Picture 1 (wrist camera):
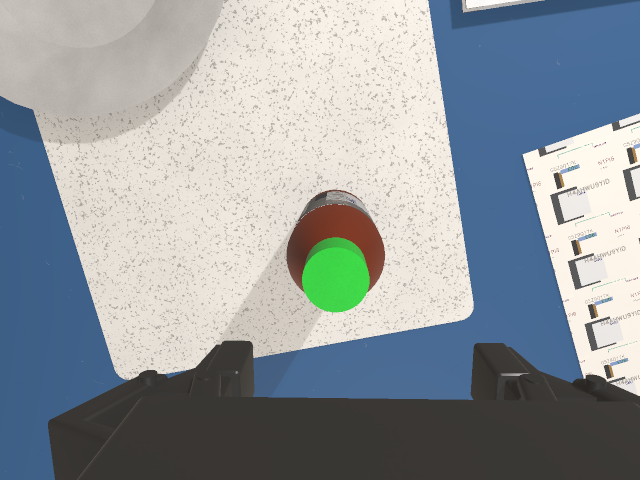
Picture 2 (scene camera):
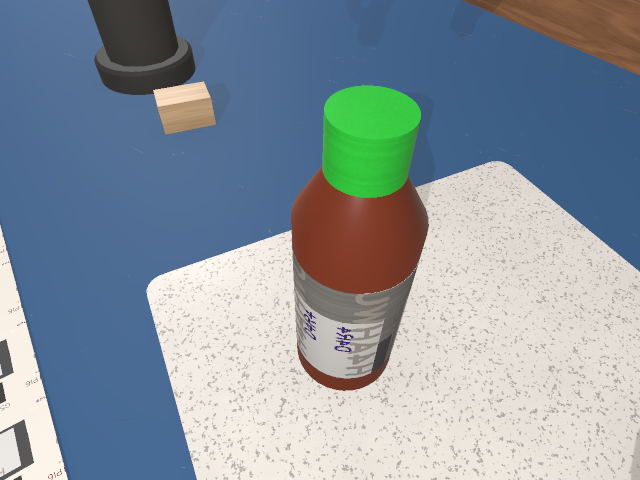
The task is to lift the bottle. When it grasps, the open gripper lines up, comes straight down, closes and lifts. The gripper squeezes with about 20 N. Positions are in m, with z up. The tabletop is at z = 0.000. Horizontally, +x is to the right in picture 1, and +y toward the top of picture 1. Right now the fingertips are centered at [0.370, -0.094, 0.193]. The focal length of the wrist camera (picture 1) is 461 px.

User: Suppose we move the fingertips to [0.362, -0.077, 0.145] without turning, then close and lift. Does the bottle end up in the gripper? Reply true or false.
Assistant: false
